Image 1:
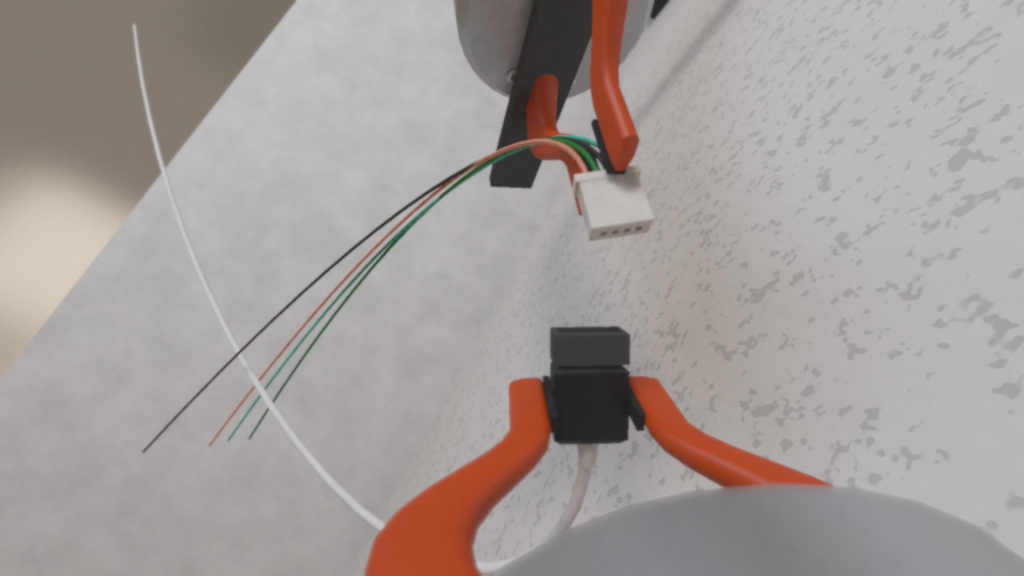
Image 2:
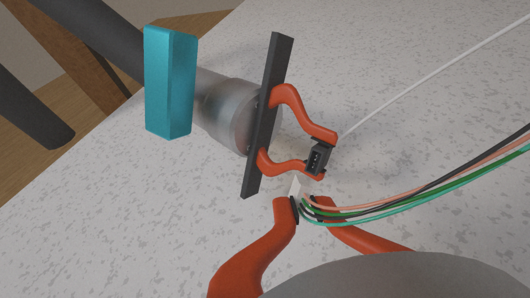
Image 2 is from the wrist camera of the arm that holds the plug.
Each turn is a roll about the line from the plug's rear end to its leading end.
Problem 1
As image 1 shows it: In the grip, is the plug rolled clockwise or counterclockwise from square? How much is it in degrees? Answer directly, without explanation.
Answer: Counterclockwise, 16°
